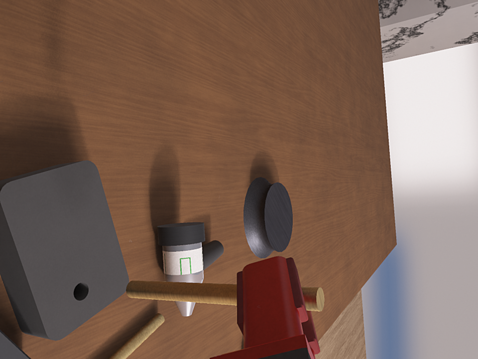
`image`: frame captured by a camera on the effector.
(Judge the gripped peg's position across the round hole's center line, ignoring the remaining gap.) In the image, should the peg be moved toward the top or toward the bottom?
Bottom

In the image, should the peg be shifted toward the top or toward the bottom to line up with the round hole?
Toward the bottom

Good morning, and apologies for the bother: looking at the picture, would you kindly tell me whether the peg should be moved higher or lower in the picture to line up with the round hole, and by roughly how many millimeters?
Lower, by 2.9 mm

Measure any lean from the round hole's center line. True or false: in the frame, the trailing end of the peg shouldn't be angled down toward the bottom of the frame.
False

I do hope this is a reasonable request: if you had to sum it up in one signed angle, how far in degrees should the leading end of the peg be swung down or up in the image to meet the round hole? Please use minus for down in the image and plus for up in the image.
+2°

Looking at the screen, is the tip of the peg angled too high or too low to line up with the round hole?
Too low

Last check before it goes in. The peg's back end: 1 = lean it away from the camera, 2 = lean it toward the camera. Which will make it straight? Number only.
1

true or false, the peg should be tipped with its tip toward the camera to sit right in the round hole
true

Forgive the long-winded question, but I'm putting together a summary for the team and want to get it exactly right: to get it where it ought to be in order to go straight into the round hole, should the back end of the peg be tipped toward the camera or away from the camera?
Away

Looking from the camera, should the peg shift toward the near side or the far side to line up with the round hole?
Far side

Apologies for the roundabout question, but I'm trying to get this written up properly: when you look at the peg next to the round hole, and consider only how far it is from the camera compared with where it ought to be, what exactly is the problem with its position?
It's too close to the camera

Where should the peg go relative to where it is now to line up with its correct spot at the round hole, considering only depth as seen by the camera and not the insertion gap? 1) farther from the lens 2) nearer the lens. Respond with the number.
1
